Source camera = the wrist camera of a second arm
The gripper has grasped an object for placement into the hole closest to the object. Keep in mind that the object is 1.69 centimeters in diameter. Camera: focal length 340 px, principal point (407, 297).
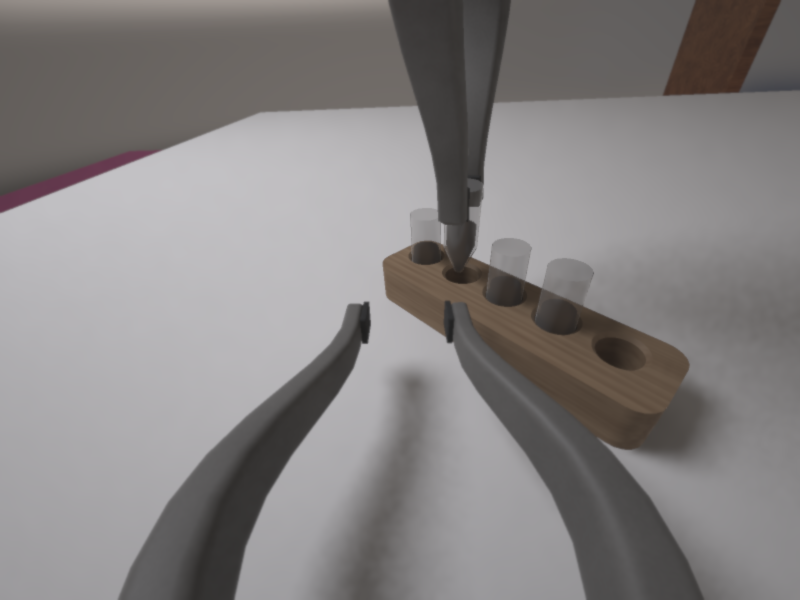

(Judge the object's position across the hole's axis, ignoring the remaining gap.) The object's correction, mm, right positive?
2 mm
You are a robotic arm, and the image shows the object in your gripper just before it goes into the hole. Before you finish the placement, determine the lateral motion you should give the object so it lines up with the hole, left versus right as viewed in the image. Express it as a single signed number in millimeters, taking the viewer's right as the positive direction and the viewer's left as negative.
+2 mm
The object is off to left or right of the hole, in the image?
Left
